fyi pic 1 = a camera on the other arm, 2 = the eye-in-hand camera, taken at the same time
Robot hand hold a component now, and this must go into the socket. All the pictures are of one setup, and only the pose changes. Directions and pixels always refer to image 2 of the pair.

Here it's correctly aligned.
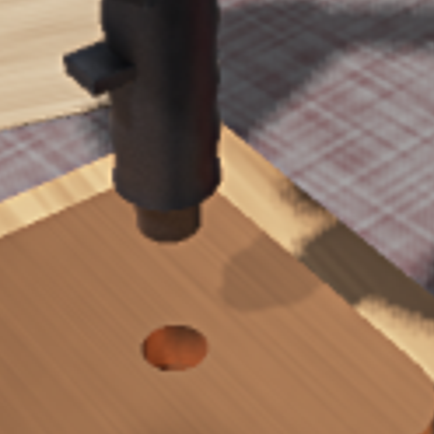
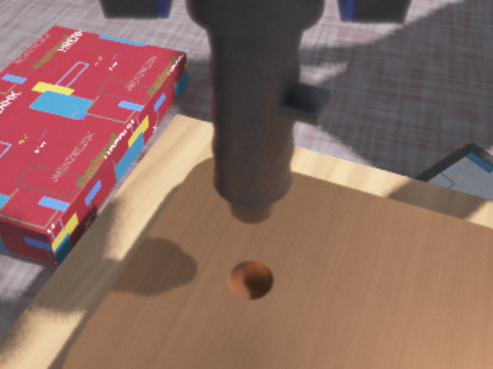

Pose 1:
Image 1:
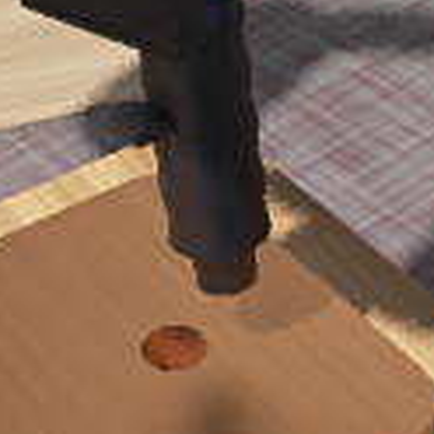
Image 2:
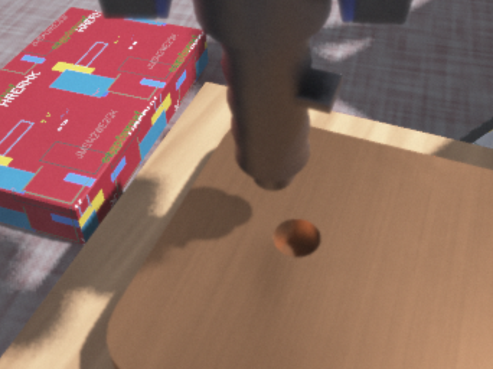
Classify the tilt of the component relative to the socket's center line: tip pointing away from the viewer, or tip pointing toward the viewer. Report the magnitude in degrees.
Away, 10 degrees
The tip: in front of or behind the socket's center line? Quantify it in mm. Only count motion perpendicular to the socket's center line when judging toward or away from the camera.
Behind, 5.4 mm

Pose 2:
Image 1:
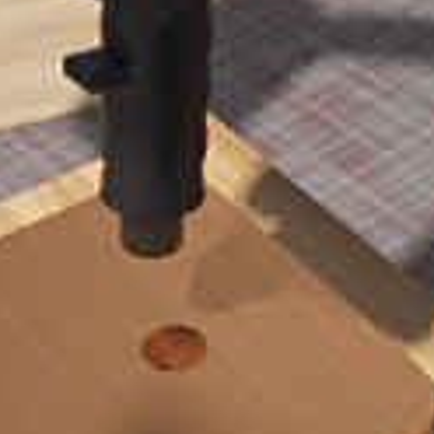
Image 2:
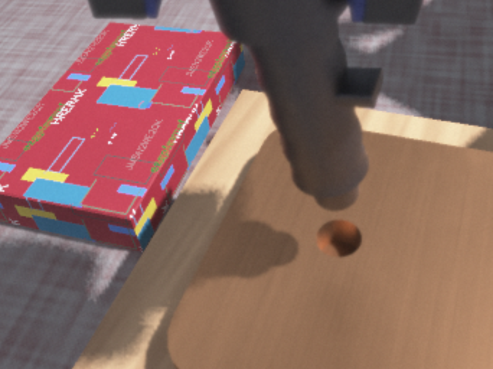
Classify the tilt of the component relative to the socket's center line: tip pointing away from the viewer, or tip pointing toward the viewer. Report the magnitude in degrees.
Away, 2 degrees
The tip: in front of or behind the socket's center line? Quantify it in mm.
In front, 3.3 mm

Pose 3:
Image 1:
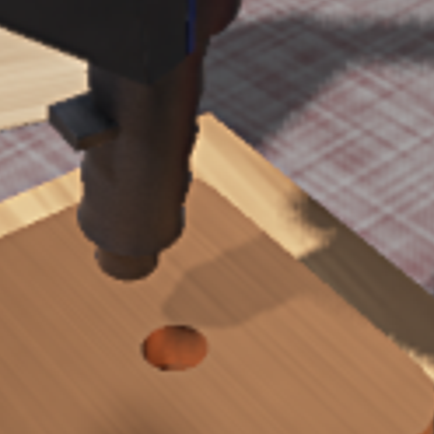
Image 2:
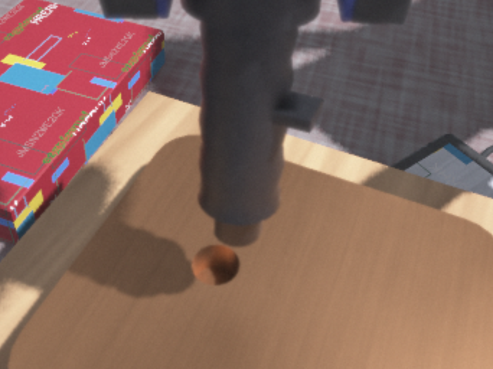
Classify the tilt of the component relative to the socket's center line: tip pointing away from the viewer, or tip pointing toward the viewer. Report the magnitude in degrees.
Toward, 9 degrees
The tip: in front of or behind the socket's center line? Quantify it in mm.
In front, 4.6 mm

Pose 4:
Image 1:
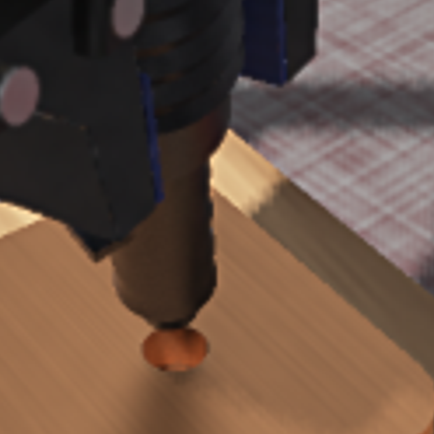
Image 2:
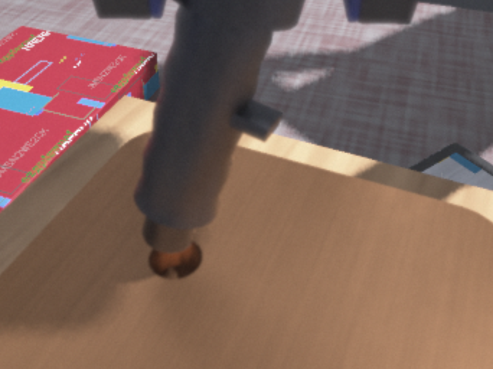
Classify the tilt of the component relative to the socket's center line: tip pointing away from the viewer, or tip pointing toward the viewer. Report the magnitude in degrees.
Toward, 5 degrees
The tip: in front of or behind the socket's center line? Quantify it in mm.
In front, 1.1 mm
